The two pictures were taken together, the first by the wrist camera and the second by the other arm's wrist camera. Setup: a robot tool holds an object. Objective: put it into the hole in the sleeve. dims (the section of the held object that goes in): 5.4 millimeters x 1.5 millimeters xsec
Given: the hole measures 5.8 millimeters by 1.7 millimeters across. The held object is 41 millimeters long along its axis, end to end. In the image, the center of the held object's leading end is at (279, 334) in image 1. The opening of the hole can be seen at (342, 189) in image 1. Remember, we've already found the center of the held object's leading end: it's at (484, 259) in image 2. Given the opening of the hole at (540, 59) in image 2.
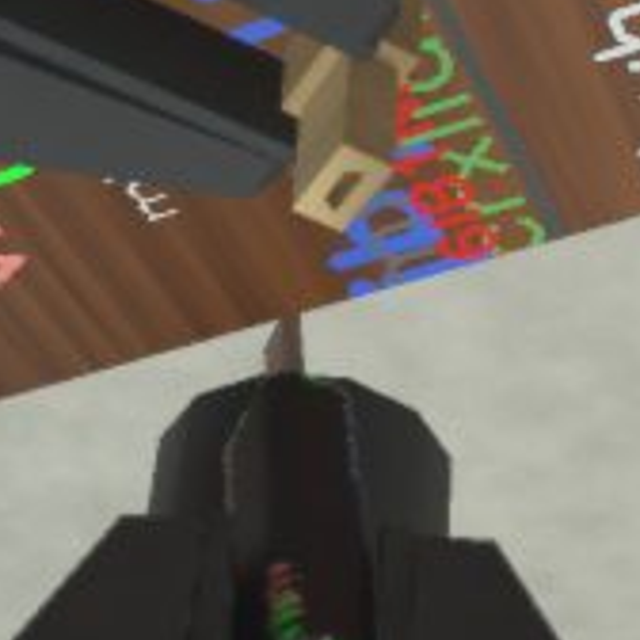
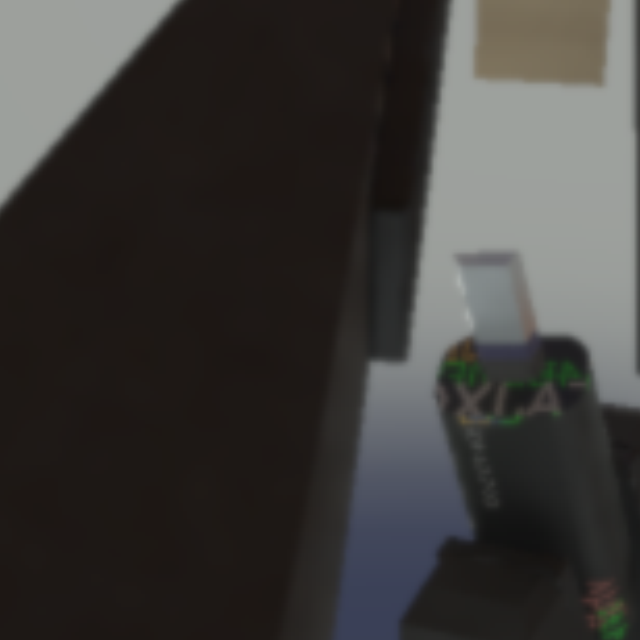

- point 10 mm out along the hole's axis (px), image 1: (337, 268)
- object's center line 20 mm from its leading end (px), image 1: (292, 492)
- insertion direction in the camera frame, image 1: [0.04, -0.79, 0.61]
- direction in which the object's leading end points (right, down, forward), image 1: [-0.08, -0.67, 0.73]
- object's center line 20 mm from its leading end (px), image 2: (527, 436)
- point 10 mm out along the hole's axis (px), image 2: (534, 163)
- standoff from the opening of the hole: 16.8 mm
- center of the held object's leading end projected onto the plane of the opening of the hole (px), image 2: (491, 86)
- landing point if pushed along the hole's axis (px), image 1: (292, 197)
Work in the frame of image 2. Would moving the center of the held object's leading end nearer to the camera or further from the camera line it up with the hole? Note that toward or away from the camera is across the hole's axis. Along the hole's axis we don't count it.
further
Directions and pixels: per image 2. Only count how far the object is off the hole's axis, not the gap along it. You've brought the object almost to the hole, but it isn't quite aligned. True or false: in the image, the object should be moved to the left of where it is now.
False
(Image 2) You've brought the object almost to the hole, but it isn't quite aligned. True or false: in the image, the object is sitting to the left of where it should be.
True
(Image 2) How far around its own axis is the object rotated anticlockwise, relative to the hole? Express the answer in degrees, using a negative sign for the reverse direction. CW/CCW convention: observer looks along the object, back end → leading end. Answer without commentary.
6
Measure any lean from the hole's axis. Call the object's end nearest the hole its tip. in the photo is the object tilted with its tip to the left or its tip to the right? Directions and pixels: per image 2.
left
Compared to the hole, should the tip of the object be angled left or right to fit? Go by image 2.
Right.
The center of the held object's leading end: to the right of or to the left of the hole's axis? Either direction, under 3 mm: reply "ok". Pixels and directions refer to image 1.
left
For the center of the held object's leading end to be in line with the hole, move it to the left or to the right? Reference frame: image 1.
right
